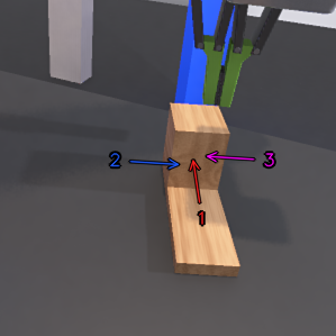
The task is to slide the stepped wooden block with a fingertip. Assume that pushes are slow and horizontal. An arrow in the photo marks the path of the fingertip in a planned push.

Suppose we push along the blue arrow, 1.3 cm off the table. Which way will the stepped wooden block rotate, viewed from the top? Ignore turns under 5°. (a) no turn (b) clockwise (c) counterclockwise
b
